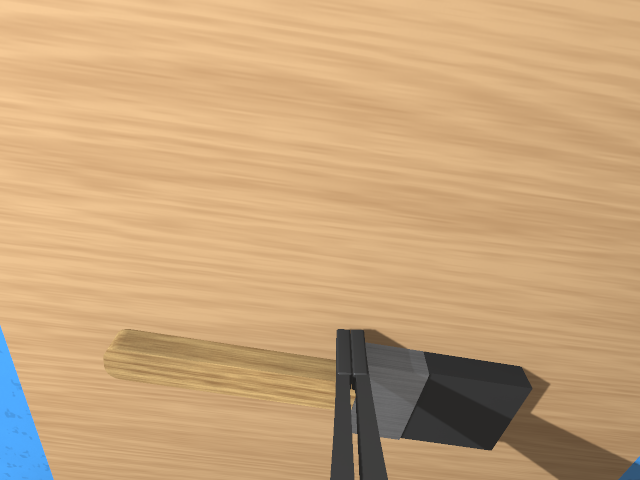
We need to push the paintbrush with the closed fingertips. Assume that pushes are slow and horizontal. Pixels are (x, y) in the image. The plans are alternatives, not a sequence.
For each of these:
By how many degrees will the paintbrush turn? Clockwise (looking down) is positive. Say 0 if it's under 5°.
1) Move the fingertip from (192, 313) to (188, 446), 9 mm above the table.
-34
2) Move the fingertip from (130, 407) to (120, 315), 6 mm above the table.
16
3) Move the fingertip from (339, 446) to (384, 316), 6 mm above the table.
-34
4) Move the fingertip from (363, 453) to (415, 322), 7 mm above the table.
-37
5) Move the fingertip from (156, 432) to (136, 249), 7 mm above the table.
31
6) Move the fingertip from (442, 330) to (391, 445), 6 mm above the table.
34
